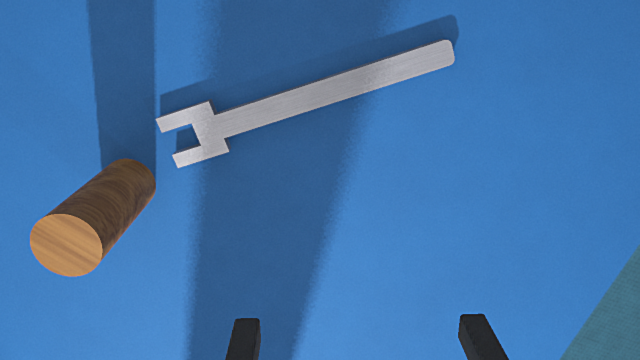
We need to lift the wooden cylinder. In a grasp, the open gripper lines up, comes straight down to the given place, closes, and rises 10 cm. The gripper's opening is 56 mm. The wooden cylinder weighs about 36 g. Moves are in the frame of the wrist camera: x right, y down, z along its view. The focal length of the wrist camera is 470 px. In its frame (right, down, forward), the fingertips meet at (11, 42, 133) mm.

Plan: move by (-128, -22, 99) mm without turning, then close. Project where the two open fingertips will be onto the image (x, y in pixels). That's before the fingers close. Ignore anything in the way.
(25, 220) and (139, 218)

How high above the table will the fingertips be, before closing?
53 mm

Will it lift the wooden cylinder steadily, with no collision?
Yes.

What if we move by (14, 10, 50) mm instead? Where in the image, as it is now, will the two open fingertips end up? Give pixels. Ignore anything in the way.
(313, 315) and (456, 312)

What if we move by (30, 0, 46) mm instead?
(355, 291) and (502, 288)

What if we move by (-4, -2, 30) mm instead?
(259, 295) and (420, 292)

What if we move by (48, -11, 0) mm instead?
(430, 289) and (627, 285)

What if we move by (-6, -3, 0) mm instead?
(238, 319) and (436, 315)

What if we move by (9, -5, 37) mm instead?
(299, 283) and (453, 280)

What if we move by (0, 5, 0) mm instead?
(260, 349) and (458, 345)
